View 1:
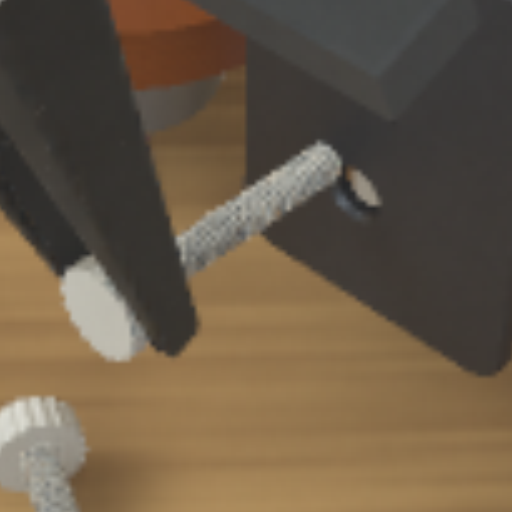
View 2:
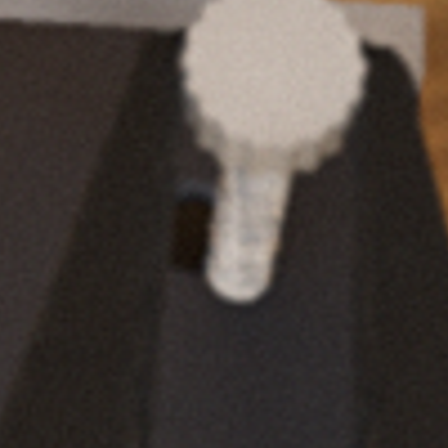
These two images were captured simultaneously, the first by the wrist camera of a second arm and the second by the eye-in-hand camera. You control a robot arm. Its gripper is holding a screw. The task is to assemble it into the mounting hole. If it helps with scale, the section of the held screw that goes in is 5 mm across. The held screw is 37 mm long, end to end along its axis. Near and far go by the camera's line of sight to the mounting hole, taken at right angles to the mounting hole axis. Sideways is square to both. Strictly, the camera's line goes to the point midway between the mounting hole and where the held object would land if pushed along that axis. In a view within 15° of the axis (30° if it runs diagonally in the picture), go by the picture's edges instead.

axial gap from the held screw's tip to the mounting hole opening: 1 mm
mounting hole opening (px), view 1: [354, 194]
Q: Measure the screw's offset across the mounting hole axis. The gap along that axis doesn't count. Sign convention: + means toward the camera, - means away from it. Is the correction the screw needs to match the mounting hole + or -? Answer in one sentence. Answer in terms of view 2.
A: The correction is -.
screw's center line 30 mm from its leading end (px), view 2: [266, 106]
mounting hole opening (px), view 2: [194, 226]
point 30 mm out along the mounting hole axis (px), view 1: [178, 324]
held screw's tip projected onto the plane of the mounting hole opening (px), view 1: [331, 157]
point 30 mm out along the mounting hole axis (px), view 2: [199, 59]
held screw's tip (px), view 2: [238, 269]
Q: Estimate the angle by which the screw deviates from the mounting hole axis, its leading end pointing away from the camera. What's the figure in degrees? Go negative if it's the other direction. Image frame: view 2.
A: 0
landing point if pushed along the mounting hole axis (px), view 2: [238, 272]
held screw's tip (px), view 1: [327, 160]
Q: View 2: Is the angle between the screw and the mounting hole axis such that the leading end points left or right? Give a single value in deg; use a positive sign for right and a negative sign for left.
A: -2
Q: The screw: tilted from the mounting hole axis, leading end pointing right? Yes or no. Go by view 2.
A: no
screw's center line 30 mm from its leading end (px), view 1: [143, 284]
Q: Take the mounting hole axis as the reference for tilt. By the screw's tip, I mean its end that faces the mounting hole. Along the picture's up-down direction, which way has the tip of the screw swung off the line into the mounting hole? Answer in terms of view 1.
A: Downward
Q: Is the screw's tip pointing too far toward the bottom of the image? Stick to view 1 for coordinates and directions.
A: Yes
